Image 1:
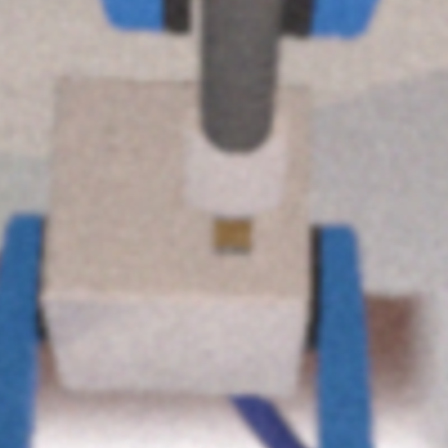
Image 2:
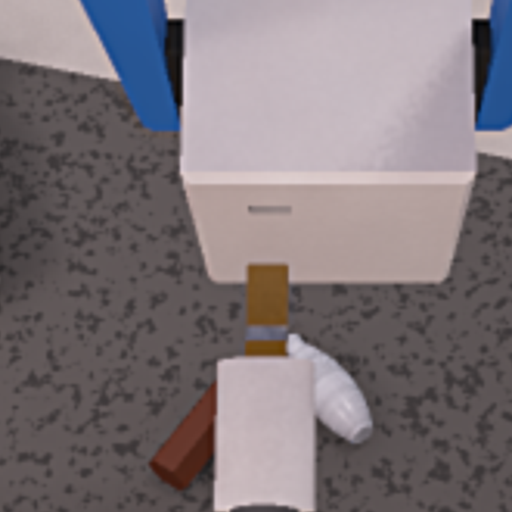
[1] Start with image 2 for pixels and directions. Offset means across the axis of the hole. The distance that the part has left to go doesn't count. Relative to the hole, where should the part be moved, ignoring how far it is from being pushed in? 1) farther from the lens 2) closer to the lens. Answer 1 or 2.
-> 1
